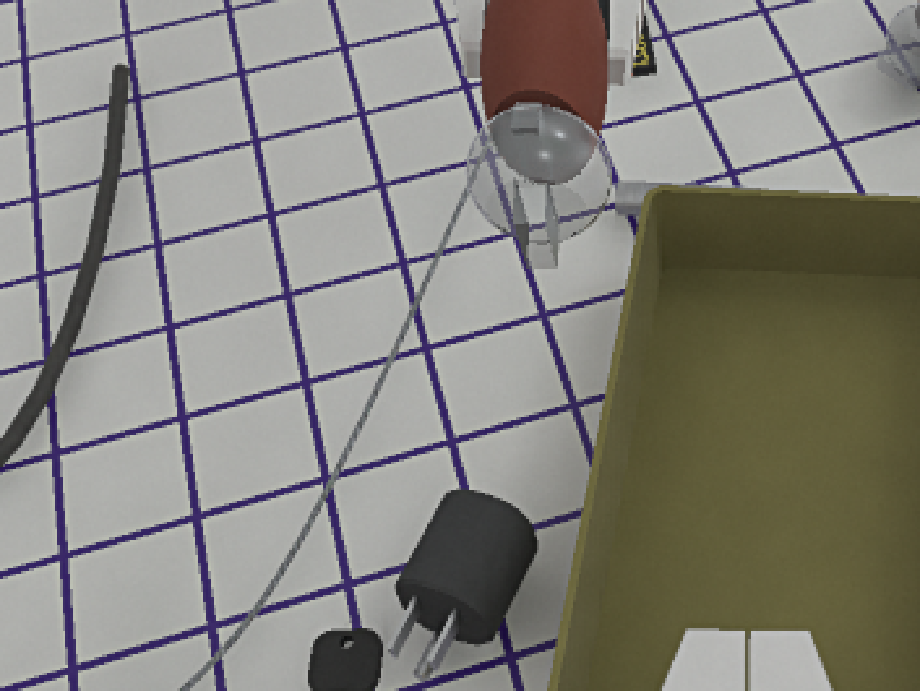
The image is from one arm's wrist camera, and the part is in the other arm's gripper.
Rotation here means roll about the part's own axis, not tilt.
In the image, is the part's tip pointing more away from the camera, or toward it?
Toward
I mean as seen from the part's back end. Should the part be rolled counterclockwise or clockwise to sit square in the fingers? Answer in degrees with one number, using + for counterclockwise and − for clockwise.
+8
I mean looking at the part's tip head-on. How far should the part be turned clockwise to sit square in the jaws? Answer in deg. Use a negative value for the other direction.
+8
